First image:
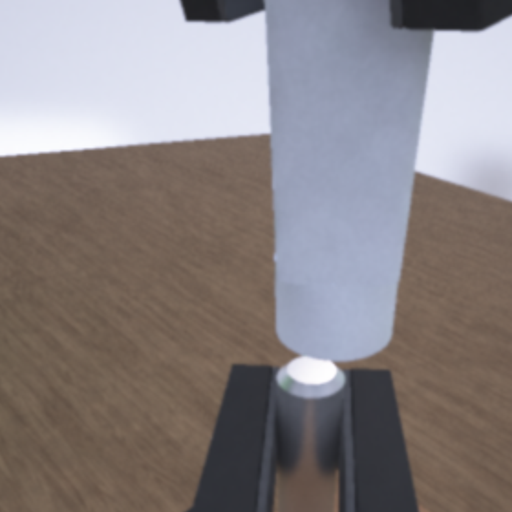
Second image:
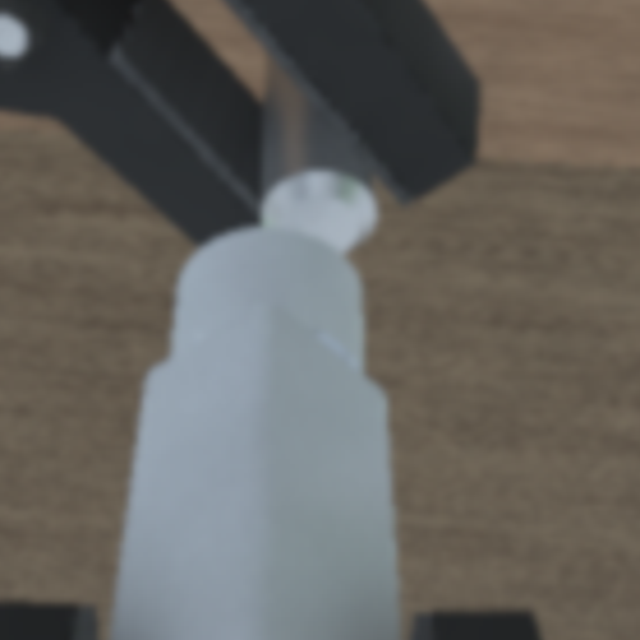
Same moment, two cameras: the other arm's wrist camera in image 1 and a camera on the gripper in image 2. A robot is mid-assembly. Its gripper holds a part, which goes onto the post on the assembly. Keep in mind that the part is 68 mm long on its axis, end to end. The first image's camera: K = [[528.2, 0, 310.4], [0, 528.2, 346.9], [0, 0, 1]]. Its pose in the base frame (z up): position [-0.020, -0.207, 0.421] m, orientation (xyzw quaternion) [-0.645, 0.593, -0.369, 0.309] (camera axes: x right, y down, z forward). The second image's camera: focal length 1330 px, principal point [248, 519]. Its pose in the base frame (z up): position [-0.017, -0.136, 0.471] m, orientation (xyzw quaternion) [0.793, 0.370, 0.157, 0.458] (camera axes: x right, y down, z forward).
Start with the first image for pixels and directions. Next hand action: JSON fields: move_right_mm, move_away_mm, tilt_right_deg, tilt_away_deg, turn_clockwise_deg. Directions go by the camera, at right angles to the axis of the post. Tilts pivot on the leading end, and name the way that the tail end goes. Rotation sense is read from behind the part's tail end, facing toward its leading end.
{"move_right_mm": -3.7, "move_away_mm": 4.1, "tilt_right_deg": 1, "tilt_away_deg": 2, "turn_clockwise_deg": 0}
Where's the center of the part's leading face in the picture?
[333, 329]
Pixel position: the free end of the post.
[311, 369]
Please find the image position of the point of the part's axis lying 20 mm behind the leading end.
[338, 217]
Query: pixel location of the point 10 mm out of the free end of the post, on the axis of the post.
[313, 323]
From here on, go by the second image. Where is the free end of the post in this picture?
[319, 228]
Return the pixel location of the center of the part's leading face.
[269, 297]
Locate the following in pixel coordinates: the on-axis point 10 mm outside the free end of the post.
[320, 293]
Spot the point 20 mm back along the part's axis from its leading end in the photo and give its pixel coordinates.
[264, 440]
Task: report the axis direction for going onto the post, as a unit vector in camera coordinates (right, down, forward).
[0.02, -0.82, 0.57]
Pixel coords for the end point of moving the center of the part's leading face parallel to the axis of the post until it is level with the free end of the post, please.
[270, 223]
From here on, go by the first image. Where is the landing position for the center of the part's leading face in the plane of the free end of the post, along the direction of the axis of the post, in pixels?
[330, 382]
